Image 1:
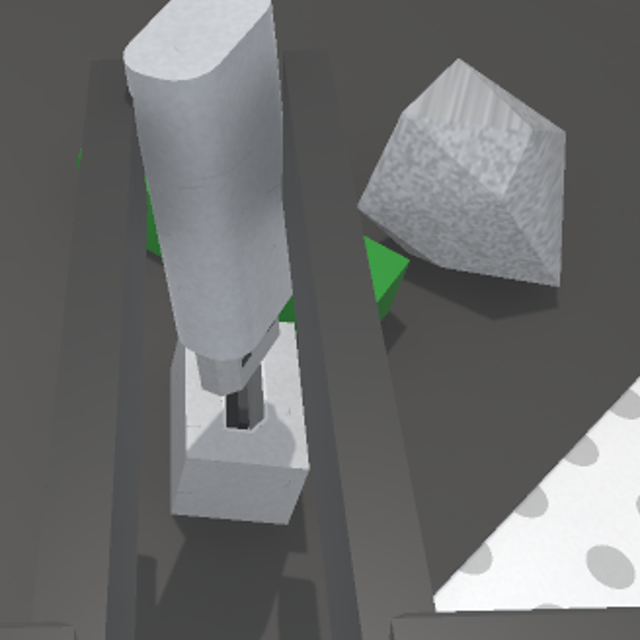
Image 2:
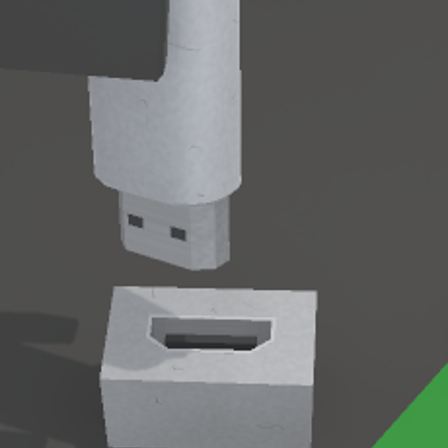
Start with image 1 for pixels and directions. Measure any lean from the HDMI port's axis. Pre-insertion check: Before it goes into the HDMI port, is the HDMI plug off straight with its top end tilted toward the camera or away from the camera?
Its top end is tilted 5° toward the camera.
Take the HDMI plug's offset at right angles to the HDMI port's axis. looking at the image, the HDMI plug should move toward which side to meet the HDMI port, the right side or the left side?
the right side
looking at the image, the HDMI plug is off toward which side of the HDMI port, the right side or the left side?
the left side
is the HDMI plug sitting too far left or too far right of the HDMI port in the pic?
too far left
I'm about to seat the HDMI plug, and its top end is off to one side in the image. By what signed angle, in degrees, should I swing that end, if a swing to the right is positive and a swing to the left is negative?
16°
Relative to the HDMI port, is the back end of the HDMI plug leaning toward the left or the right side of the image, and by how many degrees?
Toward the left side, 16 degrees
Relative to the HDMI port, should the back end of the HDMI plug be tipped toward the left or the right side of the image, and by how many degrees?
Toward the right side, 16 degrees
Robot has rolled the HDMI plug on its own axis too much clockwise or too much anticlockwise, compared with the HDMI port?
clockwise
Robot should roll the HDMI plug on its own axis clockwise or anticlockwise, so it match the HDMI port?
anticlockwise
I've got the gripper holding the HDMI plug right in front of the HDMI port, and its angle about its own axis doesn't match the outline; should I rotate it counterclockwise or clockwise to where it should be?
Rotate it 32° counterclockwise.
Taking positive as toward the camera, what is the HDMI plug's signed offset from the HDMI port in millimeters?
+5 mm
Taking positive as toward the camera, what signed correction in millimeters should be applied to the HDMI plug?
-5 mm
